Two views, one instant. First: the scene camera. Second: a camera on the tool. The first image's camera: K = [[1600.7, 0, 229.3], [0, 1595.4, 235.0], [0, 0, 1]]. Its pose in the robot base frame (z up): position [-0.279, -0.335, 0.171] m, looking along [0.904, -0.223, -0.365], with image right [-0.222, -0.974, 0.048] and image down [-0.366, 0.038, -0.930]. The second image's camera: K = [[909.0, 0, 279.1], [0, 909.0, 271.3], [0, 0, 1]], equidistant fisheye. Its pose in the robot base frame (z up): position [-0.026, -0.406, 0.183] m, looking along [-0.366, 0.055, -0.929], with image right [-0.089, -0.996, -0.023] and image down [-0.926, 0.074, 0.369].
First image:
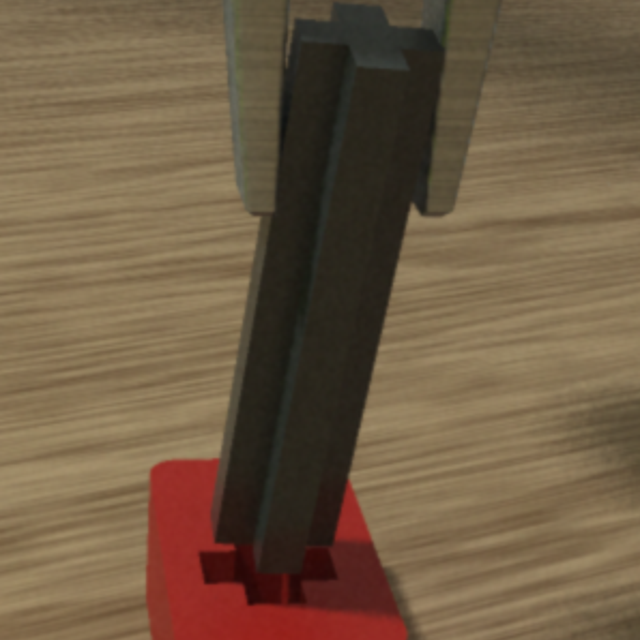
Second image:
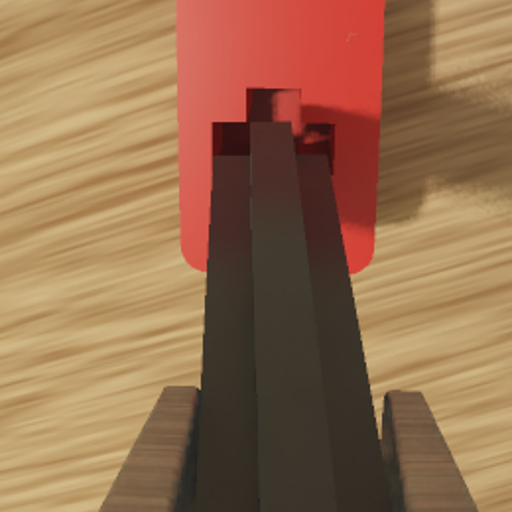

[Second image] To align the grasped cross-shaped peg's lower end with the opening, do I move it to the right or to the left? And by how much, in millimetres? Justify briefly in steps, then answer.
Leading end at (270, 173), opening at (273, 148)
Gap along the axis ≈ 8.1 mm
Pushed straight in, it lands at (271, 161)
Its miss has a component of 1.5 px to the left
Scale that way ≈ 5.62 px/mm
Offset = 1.5 / 5.62 = 0.3 mm
Final answer: 0.3 mm right
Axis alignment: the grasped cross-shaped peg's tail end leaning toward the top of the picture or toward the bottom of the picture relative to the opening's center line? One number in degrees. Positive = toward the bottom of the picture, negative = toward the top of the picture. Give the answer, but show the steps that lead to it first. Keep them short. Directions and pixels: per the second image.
Leading end at (270, 173)
50 mm back along its center line: (281, 357)
If it were straight, that would be at (256, 286)
The difference has a component of 74.4 px toward the bottom of the picture
At about 7.52 px/mm, that's 74.4 / 7.52 = 9.9 mm
Its tail end leans asin(9.9 / 50) = 11° that way, so its leading end points toward the top of the picture
Final answer: 11
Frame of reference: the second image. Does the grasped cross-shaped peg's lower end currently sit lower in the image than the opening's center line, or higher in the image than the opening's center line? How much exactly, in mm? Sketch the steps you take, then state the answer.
Leading end at (270, 173), opening at (273, 148)
Gap along the axis ≈ 8.1 mm
Pushed straight in, it lands at (271, 161)
Its miss has a component of 12.5 px toward the bottom of the picture
Scale that way ≈ 5.43 px/mm
Offset = 12.5 / 5.43 = 2.3 mm
Final answer: 2.3 mm lower
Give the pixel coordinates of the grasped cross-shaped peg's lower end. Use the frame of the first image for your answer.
(271, 530)
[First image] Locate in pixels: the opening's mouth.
(267, 565)
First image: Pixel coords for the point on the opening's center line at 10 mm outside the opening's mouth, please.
(271, 512)
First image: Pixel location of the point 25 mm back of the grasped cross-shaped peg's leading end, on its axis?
(295, 408)
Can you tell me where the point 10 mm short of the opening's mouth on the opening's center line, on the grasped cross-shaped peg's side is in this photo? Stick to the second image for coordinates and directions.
(271, 162)
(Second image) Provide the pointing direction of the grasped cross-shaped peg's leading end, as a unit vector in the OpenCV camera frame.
[-0.04, -0.55, 0.84]
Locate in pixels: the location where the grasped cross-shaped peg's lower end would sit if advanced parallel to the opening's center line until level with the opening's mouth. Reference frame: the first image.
(268, 573)
